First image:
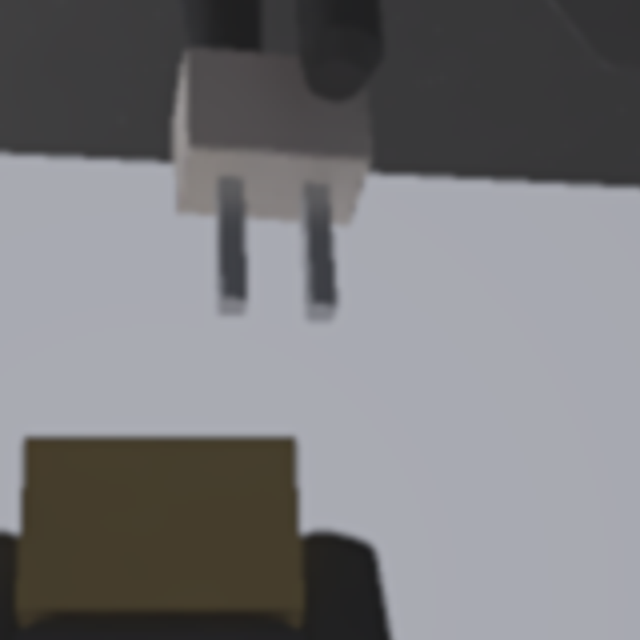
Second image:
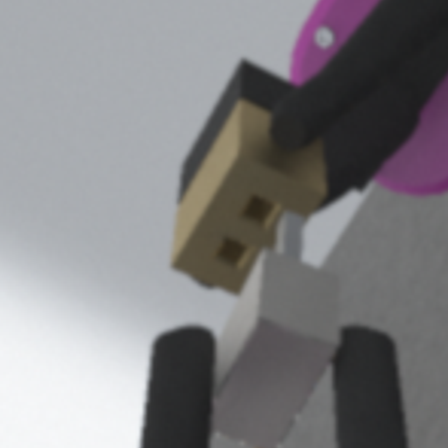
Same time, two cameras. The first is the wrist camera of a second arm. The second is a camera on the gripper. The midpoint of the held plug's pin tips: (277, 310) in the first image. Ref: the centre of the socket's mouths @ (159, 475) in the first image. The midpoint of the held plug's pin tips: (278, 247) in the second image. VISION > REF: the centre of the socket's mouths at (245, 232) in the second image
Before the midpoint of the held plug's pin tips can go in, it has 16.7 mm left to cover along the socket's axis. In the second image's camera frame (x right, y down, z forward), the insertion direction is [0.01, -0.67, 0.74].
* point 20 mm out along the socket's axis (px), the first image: (159, 275)
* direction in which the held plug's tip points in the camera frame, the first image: [0.00, 0.90, -0.44]
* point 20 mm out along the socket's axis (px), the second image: (243, 323)
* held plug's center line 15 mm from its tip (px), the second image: (272, 322)
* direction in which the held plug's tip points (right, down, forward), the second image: [0.06, -0.65, 0.76]
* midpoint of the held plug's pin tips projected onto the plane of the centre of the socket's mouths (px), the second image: (277, 174)
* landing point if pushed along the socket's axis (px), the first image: (284, 478)
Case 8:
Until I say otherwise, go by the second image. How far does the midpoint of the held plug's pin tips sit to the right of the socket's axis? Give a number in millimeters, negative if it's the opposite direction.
4
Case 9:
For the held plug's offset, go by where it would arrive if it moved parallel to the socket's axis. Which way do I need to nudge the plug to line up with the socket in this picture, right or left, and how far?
Left, 4 mm
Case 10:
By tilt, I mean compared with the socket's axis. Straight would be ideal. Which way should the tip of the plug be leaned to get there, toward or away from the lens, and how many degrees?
Toward the lens, 2°
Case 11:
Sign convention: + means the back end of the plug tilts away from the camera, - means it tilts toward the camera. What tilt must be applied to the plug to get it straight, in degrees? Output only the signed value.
+2
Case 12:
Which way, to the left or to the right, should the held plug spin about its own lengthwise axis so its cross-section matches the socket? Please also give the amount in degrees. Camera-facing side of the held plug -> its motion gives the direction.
6° right
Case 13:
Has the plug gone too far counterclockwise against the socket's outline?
Yes
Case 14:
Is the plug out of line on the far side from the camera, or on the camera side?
On the camera side, 10 mm.
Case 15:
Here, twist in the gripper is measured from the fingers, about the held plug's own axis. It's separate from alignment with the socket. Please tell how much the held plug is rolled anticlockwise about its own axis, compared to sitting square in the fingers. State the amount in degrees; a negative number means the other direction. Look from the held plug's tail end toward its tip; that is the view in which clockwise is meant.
-23
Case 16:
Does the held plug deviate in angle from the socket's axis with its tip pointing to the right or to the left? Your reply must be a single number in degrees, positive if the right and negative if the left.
3
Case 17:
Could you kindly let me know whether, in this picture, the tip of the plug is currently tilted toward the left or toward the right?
The tip is tilted toward the right.
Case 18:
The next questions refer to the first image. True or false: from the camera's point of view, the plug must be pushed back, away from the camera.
False
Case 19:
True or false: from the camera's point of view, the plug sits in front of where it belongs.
False
